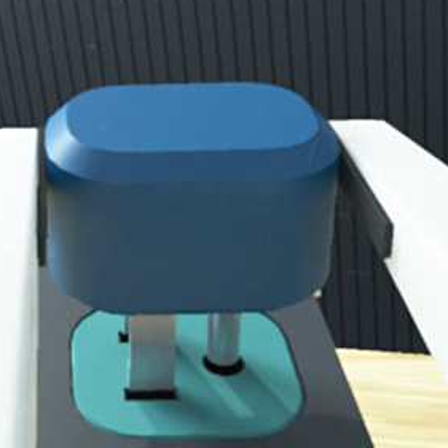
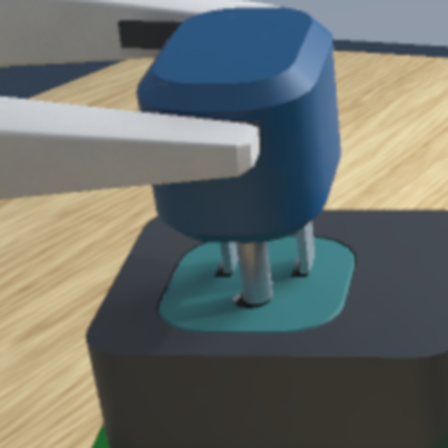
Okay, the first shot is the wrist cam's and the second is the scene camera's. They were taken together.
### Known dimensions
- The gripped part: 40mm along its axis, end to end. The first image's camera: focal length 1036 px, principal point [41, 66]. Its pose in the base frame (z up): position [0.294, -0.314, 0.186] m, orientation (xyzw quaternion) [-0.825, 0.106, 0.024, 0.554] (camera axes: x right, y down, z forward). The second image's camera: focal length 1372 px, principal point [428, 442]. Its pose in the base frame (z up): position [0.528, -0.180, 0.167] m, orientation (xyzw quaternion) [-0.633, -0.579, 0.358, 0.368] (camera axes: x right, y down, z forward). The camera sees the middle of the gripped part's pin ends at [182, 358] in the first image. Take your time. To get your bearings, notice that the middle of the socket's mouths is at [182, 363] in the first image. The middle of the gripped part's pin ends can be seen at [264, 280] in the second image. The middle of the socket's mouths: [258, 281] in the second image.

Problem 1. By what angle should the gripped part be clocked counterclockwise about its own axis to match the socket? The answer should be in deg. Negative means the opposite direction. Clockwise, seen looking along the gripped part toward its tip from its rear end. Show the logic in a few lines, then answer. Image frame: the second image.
Across its tip, its midline runs from [221, 280] to [307, 281]
Matched to the socket, that would run from [221, 280] to [307, 281]
So it's rolled about 0°
Answer: 0

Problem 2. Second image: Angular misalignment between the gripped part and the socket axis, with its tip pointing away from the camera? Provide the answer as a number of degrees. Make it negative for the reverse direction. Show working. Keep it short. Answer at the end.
If it were straight, the gripped part would be seen about 62° from end-on
It's seen about 62° from end-on
Its rear end leans 62 - 62 = 0°
Answer: 0

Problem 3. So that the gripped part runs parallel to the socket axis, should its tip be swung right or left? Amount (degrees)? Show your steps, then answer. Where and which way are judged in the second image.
Tip at [264, 280]
30 mm back along its center line: [243, 105]
If it were straight, that would be at [243, 105]
The difference has a component of 0.0 px right
At about 6.7 px/mm, that's 0.0 / 6.7 = 0.0 mm
Its rear end leans asin(0.0 / 30) = 0° that way
Answer: 0 degrees
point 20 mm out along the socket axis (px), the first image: [186, 246]
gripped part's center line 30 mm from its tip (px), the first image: [187, 179]
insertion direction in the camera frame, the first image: [0.03, 0.92, 0.39]
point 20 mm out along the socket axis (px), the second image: [244, 167]
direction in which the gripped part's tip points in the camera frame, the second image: [0.04, 0.81, 0.58]
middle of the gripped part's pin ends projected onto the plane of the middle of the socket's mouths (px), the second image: [264, 281]
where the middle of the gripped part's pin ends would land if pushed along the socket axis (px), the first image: [182, 359]

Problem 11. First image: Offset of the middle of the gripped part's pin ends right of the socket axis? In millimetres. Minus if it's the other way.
-0.1
